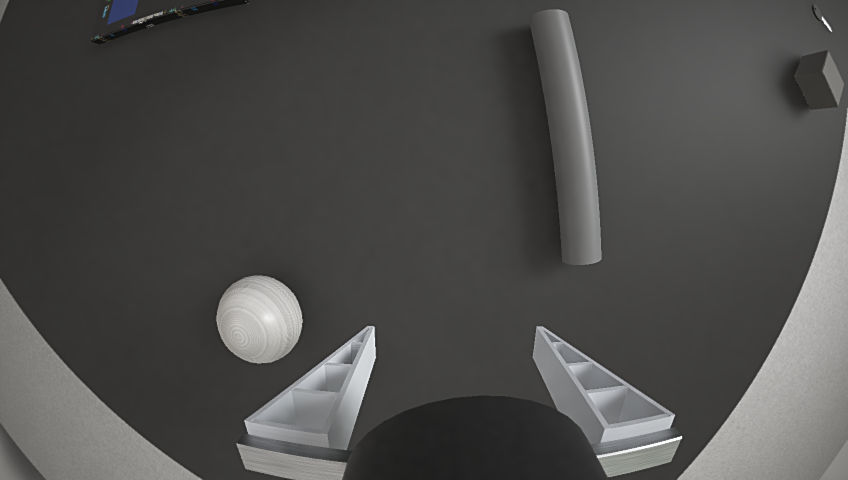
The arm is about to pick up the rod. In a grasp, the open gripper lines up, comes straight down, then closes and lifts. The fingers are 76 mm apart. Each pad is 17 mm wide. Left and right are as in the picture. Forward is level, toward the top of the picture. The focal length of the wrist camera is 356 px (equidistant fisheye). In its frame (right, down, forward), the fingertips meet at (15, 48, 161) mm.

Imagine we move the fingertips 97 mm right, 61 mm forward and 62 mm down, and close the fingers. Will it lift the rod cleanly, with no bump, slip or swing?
Yes.

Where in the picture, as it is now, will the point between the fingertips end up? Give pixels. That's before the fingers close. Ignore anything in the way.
(601, 206)

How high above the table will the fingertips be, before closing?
8 mm
